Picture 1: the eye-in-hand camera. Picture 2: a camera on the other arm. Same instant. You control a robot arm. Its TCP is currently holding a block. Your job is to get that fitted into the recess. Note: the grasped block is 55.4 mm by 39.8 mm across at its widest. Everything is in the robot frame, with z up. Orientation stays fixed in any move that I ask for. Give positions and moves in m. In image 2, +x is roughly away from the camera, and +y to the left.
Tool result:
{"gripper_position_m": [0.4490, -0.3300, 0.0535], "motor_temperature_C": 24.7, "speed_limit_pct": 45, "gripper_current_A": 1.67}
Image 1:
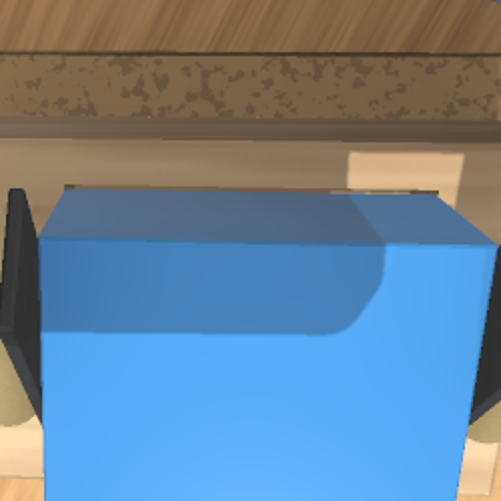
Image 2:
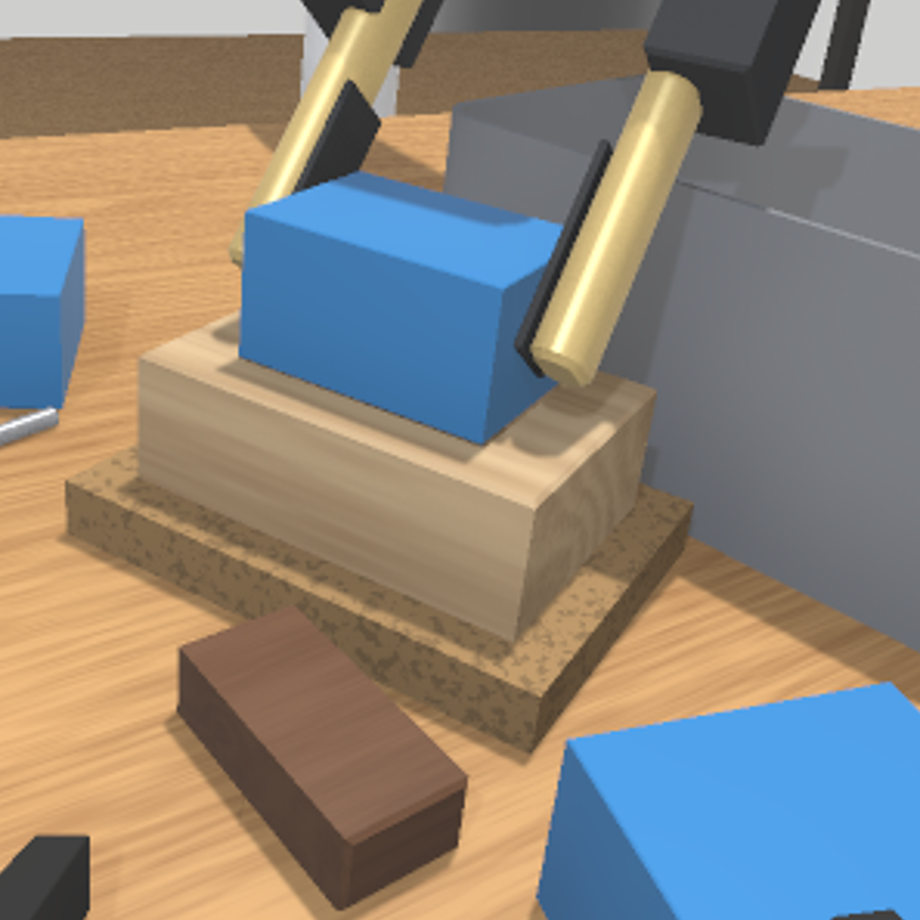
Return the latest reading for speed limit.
45%
